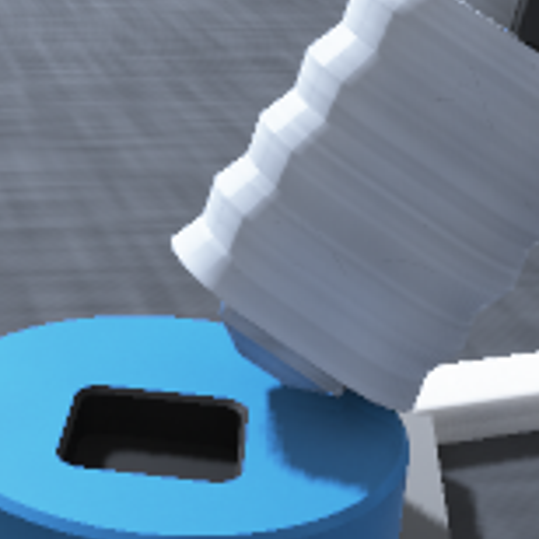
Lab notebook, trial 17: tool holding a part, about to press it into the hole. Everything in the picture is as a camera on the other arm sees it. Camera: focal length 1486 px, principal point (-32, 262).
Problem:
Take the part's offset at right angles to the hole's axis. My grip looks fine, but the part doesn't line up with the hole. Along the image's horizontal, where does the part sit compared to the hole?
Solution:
To the right of it.

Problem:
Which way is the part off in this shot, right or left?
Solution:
It's off to the right.

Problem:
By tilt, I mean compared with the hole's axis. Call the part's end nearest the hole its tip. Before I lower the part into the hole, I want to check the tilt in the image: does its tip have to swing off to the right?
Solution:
Yes

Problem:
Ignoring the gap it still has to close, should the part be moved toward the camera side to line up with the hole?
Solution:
Yes
